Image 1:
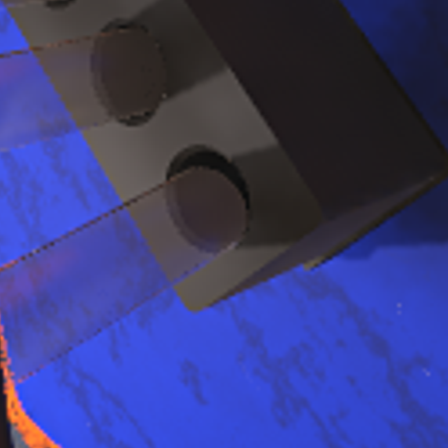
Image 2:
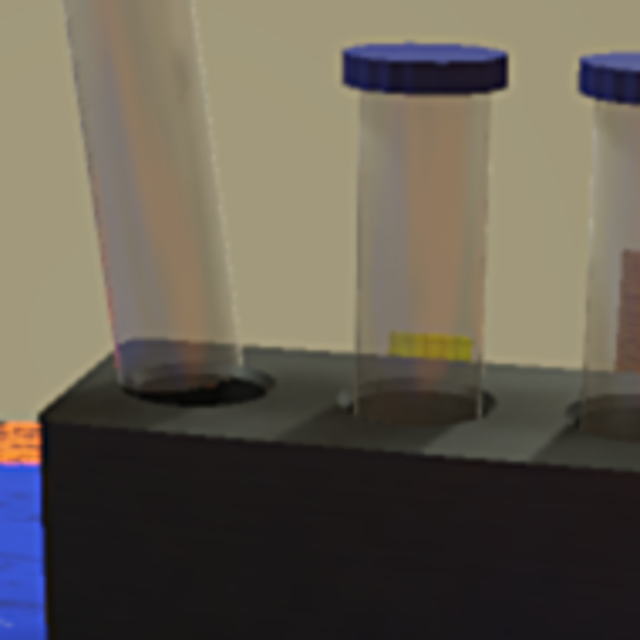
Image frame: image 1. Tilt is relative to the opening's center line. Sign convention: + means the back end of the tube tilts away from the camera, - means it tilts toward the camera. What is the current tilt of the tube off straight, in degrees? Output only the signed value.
-3.5
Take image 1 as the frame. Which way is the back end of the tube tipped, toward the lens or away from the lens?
Toward the lens
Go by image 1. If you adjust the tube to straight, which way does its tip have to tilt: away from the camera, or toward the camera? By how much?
Toward the camera, 3.5 degrees
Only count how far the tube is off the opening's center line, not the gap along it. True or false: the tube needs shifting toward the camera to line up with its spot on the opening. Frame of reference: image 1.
False
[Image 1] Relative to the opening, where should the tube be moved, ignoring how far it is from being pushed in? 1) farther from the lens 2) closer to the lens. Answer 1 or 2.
1
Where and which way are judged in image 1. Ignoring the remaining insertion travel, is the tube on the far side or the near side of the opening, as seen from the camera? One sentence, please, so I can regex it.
It is on the near side.
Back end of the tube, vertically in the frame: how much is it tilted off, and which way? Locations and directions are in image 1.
6.4°, down
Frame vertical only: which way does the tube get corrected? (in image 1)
Toward the top
